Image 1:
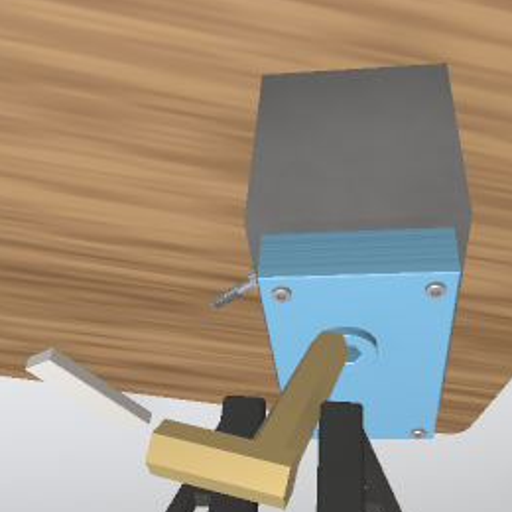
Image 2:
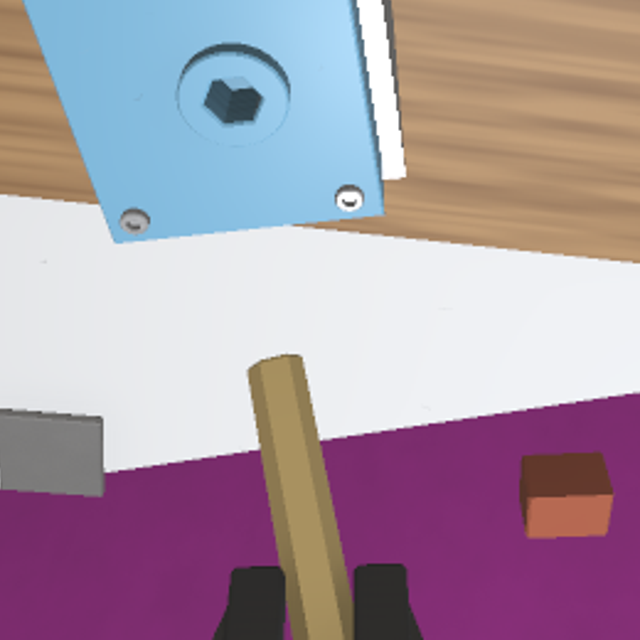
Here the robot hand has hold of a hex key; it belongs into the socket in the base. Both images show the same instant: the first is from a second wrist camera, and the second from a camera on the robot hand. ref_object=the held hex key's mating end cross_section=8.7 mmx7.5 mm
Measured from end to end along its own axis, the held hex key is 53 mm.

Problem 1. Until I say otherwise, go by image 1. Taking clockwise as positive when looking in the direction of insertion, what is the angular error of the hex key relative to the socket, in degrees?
7°
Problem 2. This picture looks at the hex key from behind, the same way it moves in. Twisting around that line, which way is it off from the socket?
Clockwise.
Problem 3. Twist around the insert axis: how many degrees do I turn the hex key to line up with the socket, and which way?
7°, counterclockwise
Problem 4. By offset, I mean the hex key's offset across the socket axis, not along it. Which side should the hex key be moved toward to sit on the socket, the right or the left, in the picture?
right
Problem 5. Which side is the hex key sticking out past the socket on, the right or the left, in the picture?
left
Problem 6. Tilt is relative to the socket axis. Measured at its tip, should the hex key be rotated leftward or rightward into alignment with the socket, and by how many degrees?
Leftward, 11°
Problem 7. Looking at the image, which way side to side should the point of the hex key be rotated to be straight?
Left
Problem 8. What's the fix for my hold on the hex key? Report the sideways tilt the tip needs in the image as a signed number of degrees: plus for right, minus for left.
-11°
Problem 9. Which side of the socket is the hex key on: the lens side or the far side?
the lens side
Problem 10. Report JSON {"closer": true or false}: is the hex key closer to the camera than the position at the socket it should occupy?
{"closer": true}
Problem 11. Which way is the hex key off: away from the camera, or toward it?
toward
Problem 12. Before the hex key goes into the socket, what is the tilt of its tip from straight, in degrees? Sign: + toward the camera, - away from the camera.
-32°
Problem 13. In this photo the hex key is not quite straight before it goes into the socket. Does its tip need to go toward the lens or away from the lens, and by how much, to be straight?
Toward the lens, 32°
